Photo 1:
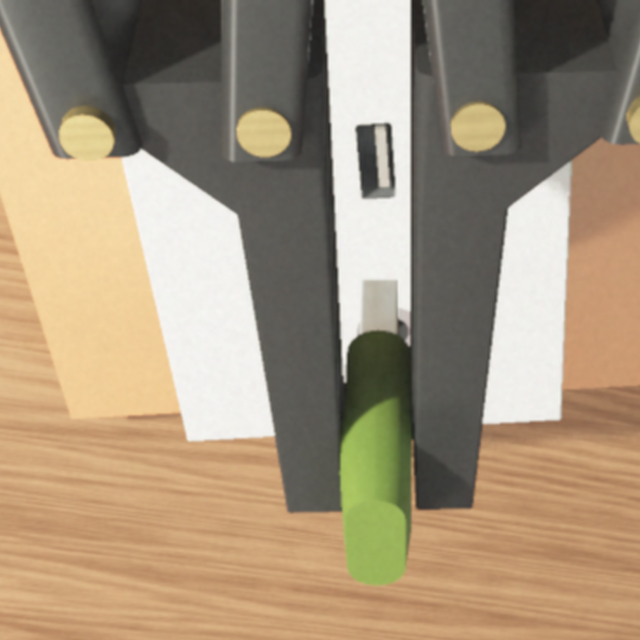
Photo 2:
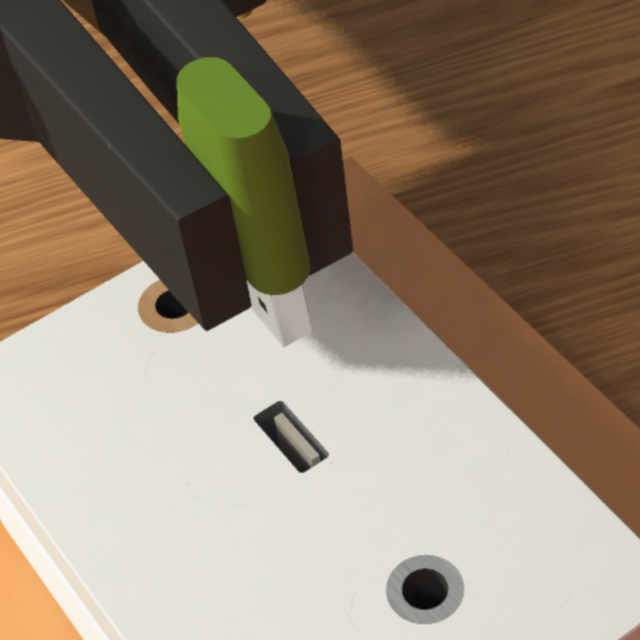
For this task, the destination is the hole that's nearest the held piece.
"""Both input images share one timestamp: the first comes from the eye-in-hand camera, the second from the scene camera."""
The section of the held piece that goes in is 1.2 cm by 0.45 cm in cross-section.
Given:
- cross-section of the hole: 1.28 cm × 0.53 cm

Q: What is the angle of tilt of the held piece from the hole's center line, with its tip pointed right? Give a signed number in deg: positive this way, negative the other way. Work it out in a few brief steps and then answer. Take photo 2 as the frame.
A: Tip at (273, 310)
30 mm back along its center line: (235, 146)
If it were straight, that would be at (242, 143)
The difference has a component of 7.9 px left
At about 8.96 px/mm, that's 7.9 / 8.96 = 0.9 mm
Its tail end leans asin(0.9 / 30) = 2° that way, so its tip points right
=> +2
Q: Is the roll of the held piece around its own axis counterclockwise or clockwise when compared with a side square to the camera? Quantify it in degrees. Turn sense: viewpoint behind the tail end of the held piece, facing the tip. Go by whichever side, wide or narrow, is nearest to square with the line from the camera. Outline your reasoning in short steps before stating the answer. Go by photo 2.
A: Across its tip, its midline runs from (258, 319) to (288, 302)
Square to the camera, that would run from (256, 314) to (290, 306)
So it's rolled about 21° counterclockwise
=> 21° counterclockwise
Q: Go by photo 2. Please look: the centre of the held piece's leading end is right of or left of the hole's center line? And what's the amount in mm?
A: 0.9 mm right
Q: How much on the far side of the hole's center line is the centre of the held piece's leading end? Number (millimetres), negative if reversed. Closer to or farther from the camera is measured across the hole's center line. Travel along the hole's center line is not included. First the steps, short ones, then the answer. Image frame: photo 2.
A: Photo 2: tip at (273, 310), hole at (290, 436)
Photo 1: tip at (380, 315), hole at (376, 162)
Let g be the gap along the axis, d the offset away from photo 2's camera, and s the offset to the right in photo 2
s ≈ 0.9 mm
In photo 2 it looks 16.1 mm out along the axis: 0.57 g + 0.82 d = 16.1
In photo 1 it looks 19.0 mm out along the axis: 0.55 g - 0.77 d + 0.33 s = 19.0
Solving: g = 31.2 mm, d = -2.0 mm
=> -2.0
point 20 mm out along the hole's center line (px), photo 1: (378, 247)
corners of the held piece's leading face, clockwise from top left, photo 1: (361, 277), (398, 277), (398, 350), (364, 350)
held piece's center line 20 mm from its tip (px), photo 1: (378, 426)
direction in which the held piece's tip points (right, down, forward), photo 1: [0.02, -0.70, 0.72]
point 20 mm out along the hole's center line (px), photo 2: (274, 352)
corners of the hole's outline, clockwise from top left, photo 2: (251, 417), (280, 399), (331, 455), (300, 474)
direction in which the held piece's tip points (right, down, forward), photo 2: [0.07, 0.59, 0.80]
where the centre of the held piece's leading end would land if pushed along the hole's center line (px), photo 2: (299, 446)
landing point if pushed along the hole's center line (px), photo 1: (376, 175)
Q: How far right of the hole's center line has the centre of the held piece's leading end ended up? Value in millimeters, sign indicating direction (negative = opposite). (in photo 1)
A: 0.0
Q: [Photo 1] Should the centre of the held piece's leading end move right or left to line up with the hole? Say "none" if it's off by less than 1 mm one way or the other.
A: none
